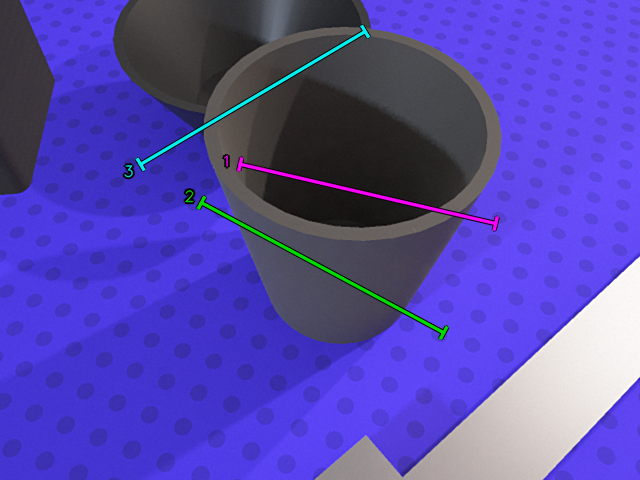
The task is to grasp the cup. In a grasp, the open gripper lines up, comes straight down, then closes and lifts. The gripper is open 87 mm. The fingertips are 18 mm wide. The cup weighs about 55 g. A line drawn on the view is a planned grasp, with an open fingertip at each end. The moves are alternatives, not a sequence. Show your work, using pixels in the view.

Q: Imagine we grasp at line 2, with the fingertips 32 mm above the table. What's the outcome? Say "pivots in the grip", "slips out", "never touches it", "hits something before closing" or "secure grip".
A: Open fingertips: (201, 202) and (443, 332)
Way in: clear.
The fingers overlap it by 47 mm from their tips.
Width at the pads: 67 mm
Once gripped, the pads press on it about 15° from head-on.
Weight: about 55 g
Center of mass: (344, 216), 18 mm horizontally from the middle of where it's gripped
The pads can hold that.
Answer: secure grip

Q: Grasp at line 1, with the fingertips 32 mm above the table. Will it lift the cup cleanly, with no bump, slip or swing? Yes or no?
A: Open fingertips: (240, 164) and (495, 223)
Way in: clear.
The fingers overlap it by 46 mm from their tips.
Width at the pads: 67 mm
Once gripped, the pads press on it about 15° from head-on.
Weight: about 55 g
Center of mass: (344, 216), 15 mm horizontally from the middle of where it's gripped
The pads can hold that.
Answer: Yes
